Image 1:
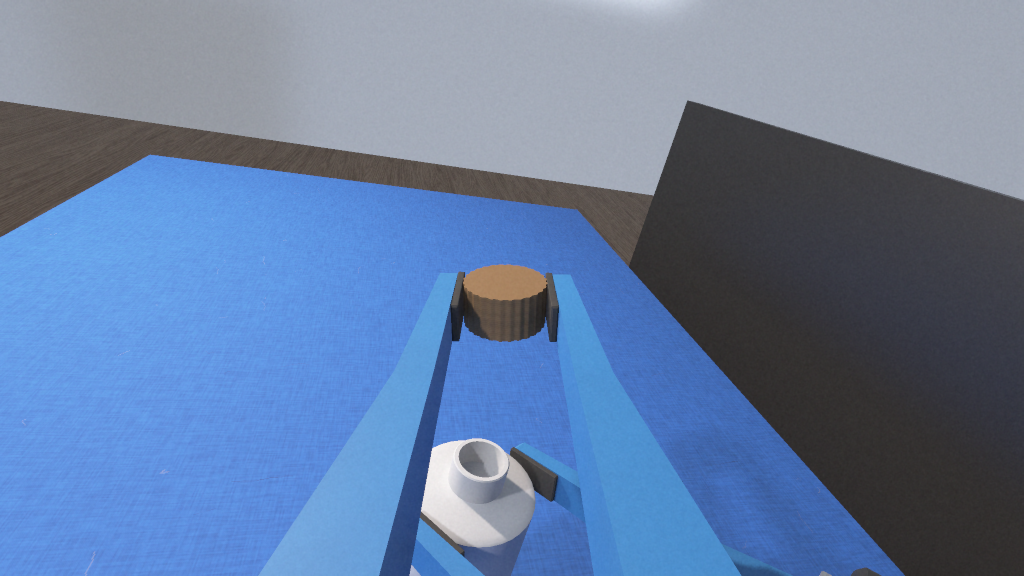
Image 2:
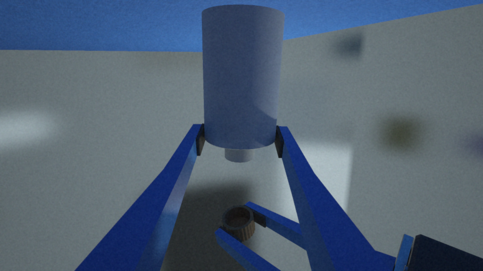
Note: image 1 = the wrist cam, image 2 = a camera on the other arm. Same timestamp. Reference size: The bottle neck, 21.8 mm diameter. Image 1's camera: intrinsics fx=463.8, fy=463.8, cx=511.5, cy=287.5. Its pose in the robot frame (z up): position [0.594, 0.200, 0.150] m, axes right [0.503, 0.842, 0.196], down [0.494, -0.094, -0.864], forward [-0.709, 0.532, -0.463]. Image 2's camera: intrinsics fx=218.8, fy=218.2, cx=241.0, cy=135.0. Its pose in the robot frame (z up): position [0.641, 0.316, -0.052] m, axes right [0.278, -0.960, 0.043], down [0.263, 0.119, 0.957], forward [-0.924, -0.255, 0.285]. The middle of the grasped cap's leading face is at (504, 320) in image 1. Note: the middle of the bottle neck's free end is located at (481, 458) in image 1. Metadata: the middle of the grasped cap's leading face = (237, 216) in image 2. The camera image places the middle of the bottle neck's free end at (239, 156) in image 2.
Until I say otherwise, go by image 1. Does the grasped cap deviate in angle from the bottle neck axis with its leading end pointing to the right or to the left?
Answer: Right

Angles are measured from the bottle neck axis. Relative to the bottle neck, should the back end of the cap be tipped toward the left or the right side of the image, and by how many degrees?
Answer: Toward the right side, 12 degrees

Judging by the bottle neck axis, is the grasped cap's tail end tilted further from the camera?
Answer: No

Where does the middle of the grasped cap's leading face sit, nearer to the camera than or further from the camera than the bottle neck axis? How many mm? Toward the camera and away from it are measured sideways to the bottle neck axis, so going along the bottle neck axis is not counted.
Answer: Further, 4 mm

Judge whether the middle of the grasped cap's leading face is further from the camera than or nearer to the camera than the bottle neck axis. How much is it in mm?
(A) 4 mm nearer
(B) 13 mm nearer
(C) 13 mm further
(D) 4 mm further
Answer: D

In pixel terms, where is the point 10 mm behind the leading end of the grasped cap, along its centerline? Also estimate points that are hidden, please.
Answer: (505, 293)

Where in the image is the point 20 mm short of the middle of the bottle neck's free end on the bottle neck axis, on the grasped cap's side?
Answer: (493, 417)

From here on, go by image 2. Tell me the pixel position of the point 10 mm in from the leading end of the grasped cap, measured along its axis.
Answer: (238, 225)

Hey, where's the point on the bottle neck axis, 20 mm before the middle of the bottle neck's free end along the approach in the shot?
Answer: (238, 180)

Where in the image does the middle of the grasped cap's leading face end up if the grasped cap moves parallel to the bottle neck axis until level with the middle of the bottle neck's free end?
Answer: (238, 153)

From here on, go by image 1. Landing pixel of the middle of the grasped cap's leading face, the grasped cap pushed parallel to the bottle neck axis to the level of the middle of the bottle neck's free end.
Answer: (471, 447)
